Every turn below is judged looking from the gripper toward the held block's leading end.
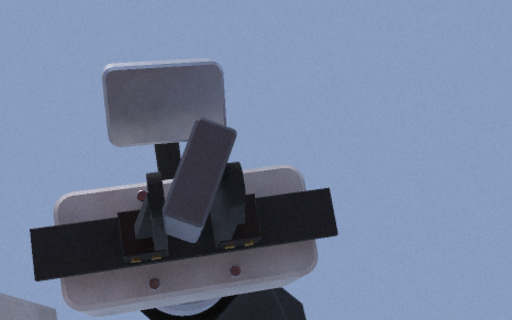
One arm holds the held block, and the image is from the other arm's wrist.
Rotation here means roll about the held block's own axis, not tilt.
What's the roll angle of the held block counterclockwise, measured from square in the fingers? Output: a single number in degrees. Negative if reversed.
28
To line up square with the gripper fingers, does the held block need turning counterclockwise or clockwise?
Clockwise
